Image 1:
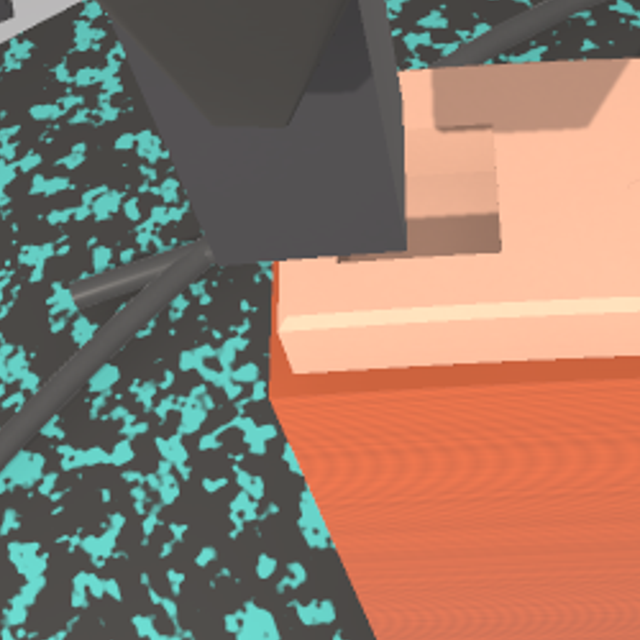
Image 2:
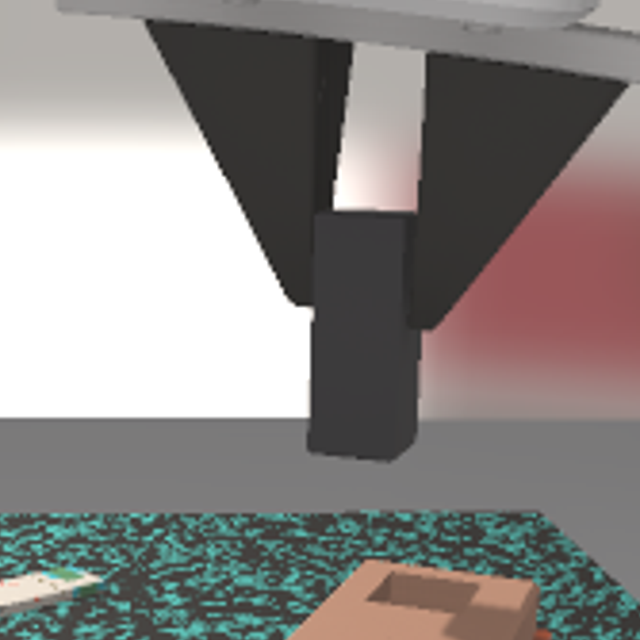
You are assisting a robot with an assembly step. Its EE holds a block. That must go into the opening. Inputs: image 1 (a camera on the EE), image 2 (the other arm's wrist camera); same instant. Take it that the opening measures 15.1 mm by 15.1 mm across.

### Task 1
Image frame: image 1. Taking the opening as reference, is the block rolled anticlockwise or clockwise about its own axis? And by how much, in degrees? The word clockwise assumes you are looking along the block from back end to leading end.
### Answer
0°

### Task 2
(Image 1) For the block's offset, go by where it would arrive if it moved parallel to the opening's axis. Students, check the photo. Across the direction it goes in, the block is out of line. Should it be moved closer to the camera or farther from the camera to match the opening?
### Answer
Farther

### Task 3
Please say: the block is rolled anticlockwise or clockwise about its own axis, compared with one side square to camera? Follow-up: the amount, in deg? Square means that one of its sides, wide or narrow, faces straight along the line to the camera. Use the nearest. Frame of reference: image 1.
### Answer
13° clockwise

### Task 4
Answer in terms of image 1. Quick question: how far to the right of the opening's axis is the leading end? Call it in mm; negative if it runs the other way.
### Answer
-8.4

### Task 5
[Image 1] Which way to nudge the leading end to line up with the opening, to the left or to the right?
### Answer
Right

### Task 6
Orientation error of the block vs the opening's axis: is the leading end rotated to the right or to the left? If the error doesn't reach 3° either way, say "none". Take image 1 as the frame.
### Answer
none

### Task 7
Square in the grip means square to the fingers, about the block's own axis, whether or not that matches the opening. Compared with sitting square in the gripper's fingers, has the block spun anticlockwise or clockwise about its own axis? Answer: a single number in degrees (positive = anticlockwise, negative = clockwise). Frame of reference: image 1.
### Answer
0
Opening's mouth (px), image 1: x=417, y=190
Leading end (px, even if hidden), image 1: x=314, y=185
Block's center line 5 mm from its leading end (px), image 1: x=302, y=146
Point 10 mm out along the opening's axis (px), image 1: x=406, y=125
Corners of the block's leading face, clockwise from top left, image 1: x=235, y=129, x=396, y=114, x=400, y=249, x=227, y=263
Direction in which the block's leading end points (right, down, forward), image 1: [0.13, 0.30, 0.94]
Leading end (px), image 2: x=362, y=449
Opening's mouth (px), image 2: x=425, y=592
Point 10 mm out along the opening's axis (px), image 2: x=429, y=530
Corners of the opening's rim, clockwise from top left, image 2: x=391, y=571, x=482, y=584, x=462, y=614, x=365, y=600
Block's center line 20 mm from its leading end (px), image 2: x=368, y=324
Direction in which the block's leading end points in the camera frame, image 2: [-0.02, 0.97, 0.23]
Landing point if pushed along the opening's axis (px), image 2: x=356, y=569
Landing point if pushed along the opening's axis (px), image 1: x=350, y=314

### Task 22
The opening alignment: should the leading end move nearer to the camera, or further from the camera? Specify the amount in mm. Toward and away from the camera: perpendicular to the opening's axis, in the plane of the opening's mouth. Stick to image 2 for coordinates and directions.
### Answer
9.4 mm nearer

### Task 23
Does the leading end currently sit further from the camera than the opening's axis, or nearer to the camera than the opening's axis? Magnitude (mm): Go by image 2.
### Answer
9.4 mm further
